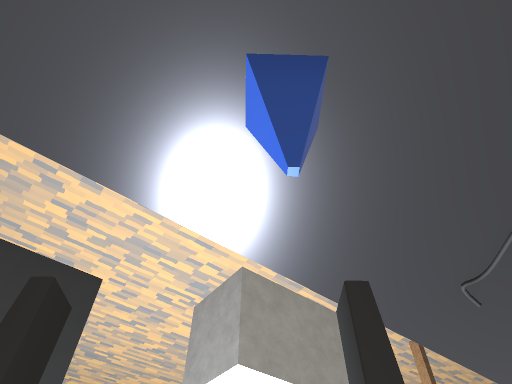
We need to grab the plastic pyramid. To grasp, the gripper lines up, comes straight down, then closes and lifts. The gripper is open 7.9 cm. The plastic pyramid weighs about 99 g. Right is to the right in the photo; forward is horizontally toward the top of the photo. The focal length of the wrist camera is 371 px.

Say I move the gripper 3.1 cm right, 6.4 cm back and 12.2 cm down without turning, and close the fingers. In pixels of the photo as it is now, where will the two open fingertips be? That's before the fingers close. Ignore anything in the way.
(221, 191) and (343, 192)

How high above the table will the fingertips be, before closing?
6.7 cm

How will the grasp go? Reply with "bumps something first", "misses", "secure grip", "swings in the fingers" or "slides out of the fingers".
misses

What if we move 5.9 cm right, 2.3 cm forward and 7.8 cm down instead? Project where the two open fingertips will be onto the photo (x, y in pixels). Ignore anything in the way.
(268, 97) and (463, 99)

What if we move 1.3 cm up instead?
(43, 337) and (348, 341)

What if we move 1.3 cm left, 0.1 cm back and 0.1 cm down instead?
(20, 291) and (292, 295)
